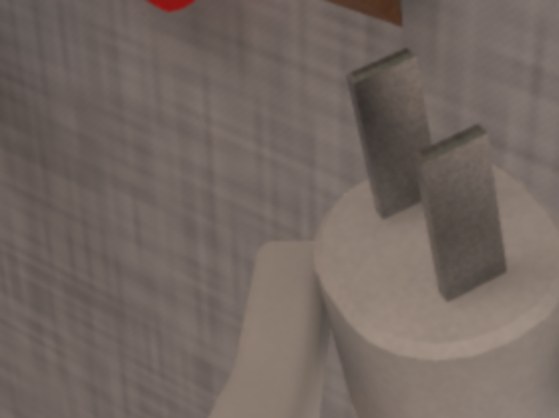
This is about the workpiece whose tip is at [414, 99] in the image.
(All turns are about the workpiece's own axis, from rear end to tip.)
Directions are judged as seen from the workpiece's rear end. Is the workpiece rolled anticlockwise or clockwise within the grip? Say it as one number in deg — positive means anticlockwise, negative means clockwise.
-30

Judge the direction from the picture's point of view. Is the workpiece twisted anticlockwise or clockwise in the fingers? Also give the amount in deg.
30° anticlockwise

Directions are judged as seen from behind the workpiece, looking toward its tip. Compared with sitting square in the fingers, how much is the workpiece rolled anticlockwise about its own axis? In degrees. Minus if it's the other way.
-30
